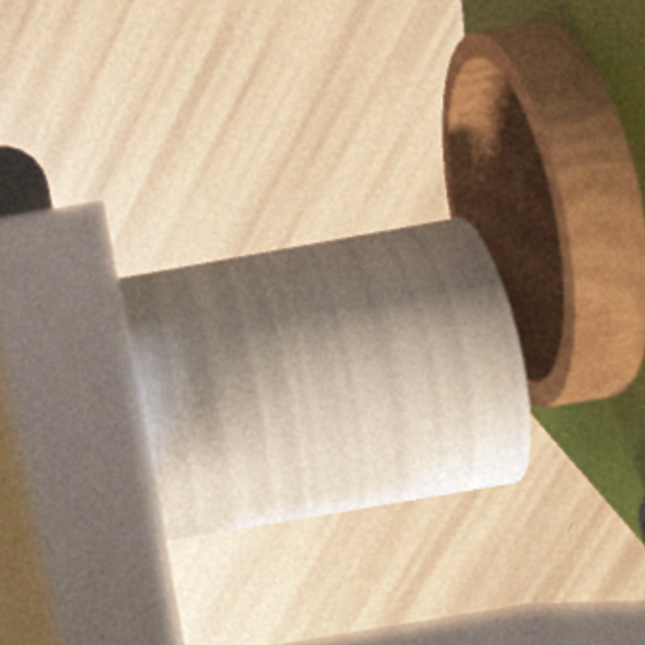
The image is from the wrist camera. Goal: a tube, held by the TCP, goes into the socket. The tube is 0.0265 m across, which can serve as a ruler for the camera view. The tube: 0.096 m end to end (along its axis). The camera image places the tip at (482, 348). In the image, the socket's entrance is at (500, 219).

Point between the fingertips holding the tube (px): (47, 410)
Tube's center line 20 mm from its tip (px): (282, 383)
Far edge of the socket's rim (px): (459, 234)
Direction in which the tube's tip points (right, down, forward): [0.98, -0.18, -0.05]
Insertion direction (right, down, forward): [0.98, -0.17, -0.04]
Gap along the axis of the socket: 0.3 mm
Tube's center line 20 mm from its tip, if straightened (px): (282, 382)
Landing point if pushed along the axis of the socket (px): (484, 348)
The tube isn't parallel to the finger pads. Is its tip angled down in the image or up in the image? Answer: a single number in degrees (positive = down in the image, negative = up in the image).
0
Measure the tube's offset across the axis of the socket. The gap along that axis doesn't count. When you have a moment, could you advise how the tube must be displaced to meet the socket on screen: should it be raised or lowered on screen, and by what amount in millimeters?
Raised, 11.7 mm
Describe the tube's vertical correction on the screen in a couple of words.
Move it up
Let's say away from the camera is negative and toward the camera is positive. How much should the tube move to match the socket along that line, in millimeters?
+13.8 mm
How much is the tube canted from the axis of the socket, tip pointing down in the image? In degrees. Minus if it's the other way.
0
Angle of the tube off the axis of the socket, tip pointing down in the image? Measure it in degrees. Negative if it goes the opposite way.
0
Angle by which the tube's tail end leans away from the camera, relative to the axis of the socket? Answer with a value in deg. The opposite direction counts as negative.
1
